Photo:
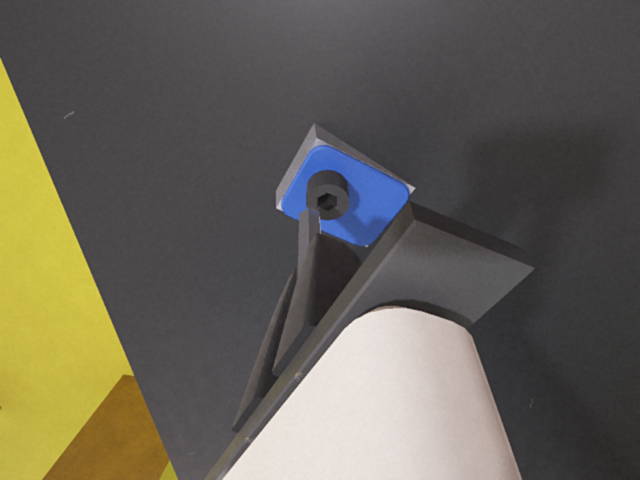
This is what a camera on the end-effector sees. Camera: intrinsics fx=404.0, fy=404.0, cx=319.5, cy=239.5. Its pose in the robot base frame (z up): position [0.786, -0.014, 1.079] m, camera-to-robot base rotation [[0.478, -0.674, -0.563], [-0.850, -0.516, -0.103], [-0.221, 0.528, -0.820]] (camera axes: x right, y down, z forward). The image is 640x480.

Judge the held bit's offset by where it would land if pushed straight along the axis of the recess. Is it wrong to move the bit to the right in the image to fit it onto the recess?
No

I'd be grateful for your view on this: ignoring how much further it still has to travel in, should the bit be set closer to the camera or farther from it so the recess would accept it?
farther

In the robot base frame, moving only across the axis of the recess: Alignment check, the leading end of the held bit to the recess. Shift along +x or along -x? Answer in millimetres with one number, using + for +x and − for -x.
+0.5

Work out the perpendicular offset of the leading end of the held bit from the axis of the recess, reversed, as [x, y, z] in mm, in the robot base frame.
[0.5, -8.1, -2.1]

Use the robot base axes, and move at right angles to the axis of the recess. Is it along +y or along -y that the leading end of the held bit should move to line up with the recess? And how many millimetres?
-y, 8.1 mm

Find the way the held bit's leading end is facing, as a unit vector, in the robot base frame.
[-0.03, 0.27, -0.96]

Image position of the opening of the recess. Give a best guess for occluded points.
[327, 202]

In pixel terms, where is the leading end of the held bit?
[309, 216]

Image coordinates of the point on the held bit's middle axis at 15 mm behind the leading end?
[310, 239]

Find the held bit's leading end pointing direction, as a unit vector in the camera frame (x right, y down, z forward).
[-0.03, -0.63, 0.78]

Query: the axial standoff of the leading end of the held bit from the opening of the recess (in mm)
14.9 mm

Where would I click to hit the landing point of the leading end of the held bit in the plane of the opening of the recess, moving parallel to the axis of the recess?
[310, 196]
